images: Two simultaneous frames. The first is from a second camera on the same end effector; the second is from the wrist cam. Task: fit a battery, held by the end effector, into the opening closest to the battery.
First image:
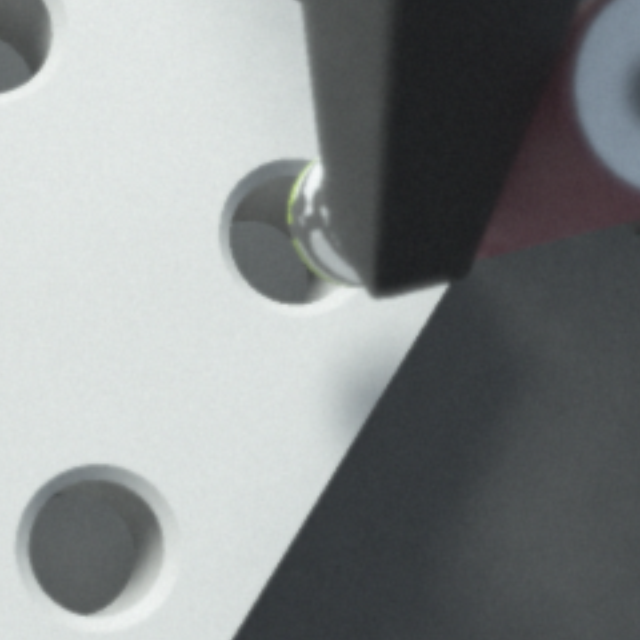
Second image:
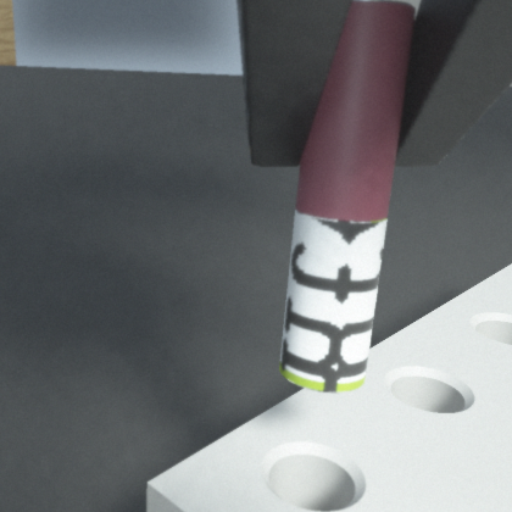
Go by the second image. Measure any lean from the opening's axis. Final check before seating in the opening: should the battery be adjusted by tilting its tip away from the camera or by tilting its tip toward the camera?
It should be adjusted by tilting its tip 8° away from the camera.
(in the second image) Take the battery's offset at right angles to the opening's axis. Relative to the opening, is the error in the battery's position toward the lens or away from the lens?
Away from the lens
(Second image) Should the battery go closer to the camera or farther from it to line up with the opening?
Closer
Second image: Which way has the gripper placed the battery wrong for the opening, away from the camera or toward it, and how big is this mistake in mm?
Away from the camera, 2 mm.
